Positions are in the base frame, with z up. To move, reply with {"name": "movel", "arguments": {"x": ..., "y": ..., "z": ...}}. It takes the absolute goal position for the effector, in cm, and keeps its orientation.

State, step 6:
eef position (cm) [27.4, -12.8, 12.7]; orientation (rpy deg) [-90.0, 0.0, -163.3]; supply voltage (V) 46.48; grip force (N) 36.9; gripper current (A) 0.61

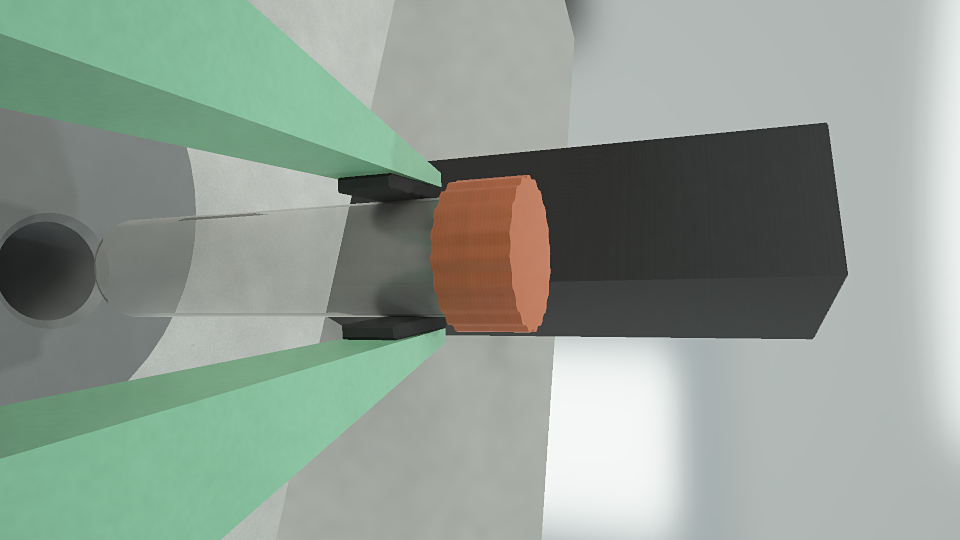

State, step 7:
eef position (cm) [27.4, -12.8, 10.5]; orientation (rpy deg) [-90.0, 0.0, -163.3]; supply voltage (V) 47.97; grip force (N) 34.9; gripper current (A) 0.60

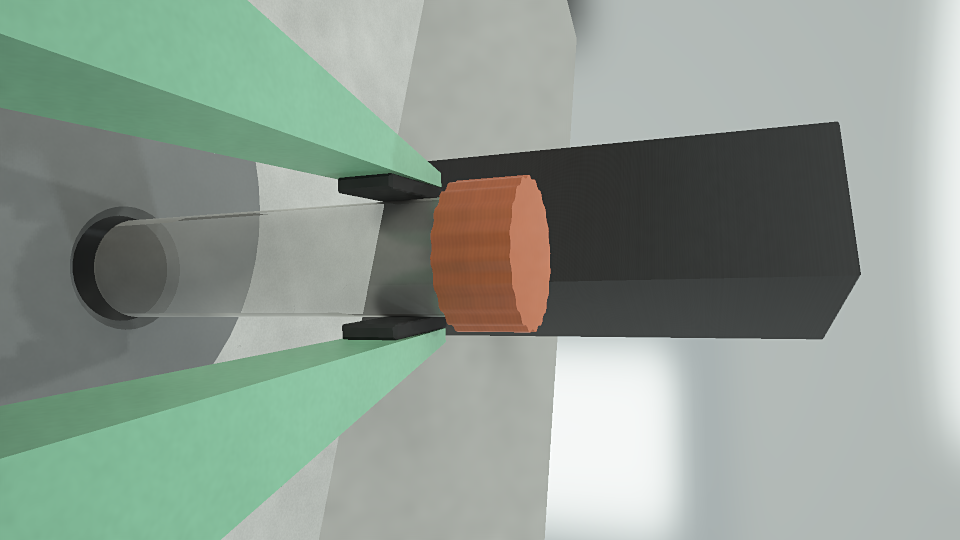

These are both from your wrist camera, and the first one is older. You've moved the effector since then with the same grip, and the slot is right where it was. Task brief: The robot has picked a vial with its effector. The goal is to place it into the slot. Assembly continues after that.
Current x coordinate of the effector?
27.4
